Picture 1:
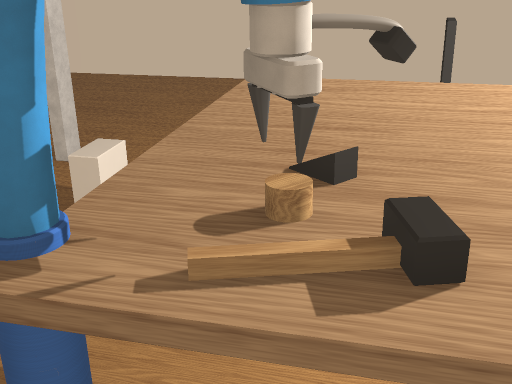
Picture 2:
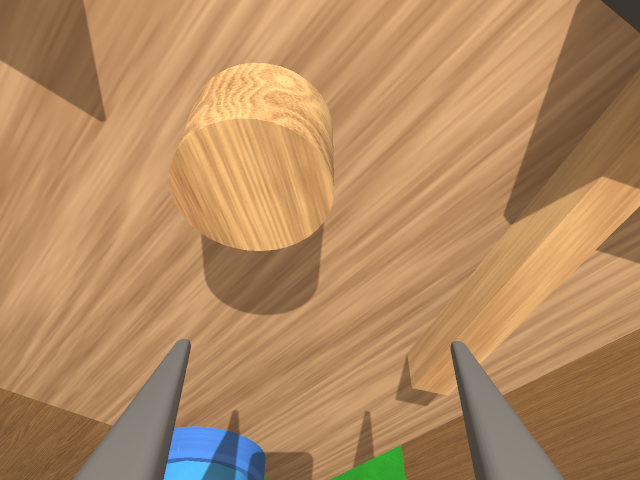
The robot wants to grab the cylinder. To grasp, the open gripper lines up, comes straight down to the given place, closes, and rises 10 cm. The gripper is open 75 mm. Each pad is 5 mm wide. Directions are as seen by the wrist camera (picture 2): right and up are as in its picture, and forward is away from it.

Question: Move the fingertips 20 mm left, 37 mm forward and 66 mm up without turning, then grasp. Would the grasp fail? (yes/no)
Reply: no

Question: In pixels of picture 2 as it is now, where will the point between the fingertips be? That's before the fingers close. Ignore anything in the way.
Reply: (263, 139)

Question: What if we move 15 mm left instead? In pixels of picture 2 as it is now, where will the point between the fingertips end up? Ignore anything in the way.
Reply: (267, 344)

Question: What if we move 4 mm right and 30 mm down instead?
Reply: (335, 447)

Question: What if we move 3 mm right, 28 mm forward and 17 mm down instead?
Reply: (328, 378)

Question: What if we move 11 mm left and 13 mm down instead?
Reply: (282, 390)

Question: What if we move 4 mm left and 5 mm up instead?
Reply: (306, 325)

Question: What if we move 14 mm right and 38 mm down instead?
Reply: (370, 475)

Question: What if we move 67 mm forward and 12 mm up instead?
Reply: (320, 282)

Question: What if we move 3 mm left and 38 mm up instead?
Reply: (309, 212)
